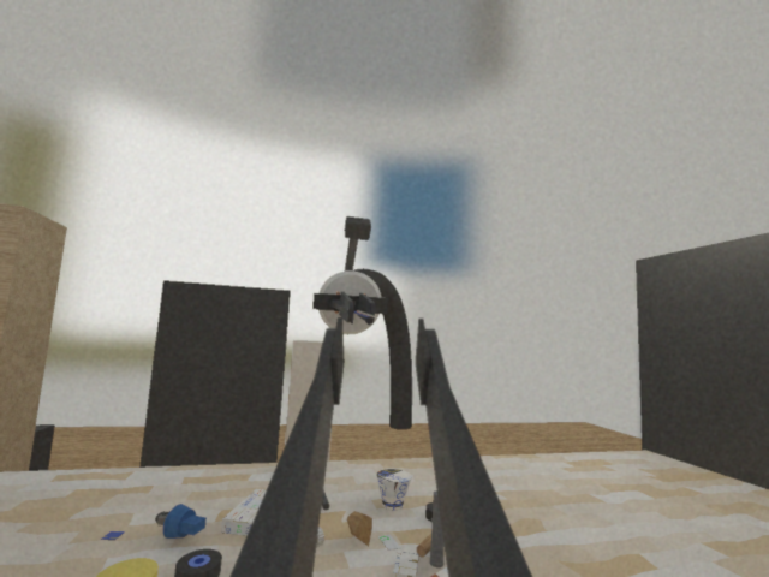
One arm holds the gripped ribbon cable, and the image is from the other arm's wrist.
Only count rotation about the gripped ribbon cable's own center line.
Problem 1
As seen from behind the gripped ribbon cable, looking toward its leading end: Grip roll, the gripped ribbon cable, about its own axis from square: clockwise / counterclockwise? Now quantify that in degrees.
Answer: 15 degrees counterclockwise

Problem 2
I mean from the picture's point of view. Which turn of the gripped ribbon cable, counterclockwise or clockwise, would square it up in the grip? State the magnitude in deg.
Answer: 15 degrees counterclockwise

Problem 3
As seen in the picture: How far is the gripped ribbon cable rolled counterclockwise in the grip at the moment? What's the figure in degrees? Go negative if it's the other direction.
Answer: -15

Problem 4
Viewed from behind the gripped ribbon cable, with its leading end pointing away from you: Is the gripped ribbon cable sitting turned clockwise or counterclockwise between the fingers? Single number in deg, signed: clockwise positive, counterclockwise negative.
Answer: -15
